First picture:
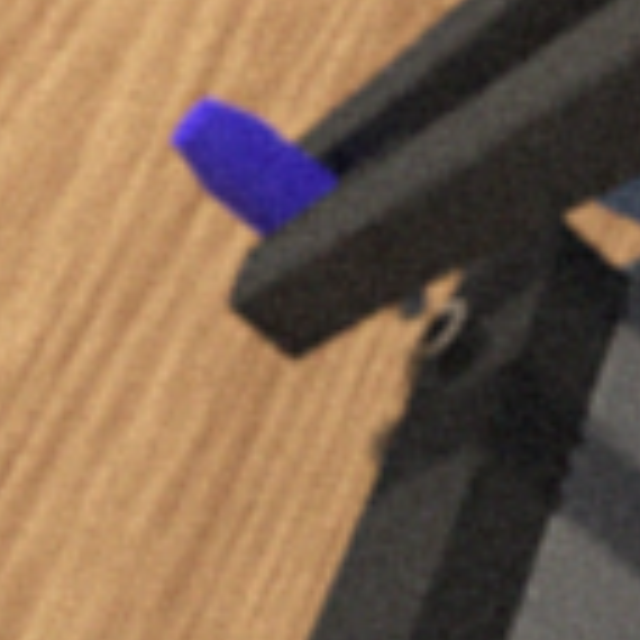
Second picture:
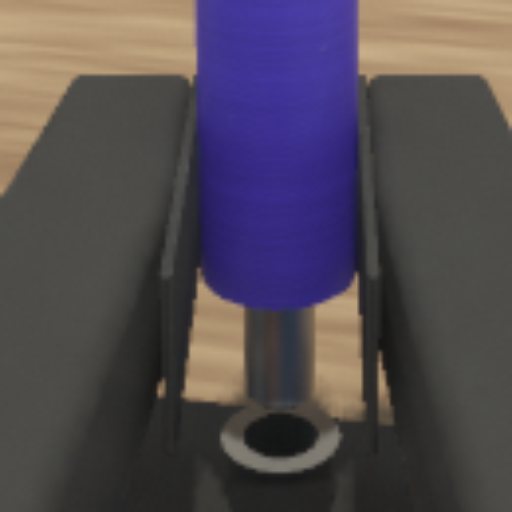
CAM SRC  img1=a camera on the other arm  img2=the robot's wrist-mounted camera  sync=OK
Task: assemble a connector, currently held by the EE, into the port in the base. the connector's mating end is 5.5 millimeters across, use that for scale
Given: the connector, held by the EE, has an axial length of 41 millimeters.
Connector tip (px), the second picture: [280, 396]
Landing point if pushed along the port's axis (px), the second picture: [280, 437]
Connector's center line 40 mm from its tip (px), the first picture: [195, 123]
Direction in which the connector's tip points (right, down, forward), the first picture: [0.70, 0.64, 0.32]
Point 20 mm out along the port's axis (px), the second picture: [279, 204]
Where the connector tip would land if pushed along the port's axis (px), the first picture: [439, 327]
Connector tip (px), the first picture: [420, 311]
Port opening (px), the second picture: [280, 435]
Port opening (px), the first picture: [438, 328]
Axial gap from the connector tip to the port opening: 4 mm
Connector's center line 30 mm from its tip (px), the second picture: [276, 37]
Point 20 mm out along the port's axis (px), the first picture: [330, 236]
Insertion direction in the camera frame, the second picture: [0.00, 0.97, 0.25]
